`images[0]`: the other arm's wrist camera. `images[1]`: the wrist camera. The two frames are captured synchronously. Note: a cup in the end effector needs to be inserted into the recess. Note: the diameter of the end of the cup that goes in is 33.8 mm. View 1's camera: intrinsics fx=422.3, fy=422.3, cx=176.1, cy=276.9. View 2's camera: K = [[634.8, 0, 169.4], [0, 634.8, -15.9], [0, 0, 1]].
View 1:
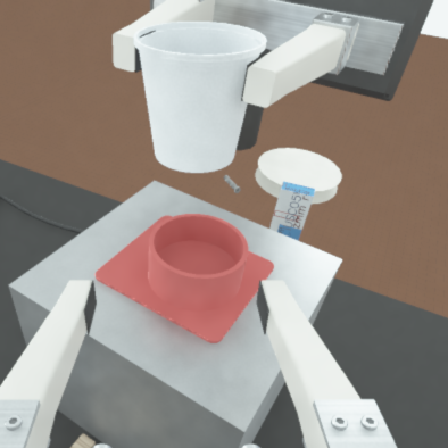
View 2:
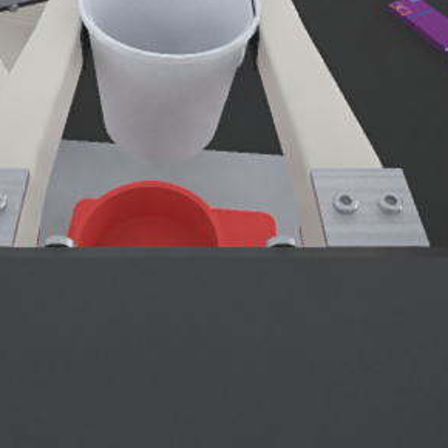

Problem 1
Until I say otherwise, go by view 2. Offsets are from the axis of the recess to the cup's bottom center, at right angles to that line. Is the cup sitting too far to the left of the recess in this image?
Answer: No
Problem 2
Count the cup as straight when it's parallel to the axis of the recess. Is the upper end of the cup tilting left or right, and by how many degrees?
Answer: Right, 4 degrees
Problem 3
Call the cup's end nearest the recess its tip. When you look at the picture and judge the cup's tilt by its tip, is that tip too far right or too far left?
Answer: The tip is too far left.
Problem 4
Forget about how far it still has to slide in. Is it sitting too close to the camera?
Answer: No
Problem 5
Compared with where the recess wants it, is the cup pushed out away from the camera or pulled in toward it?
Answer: Pushed out
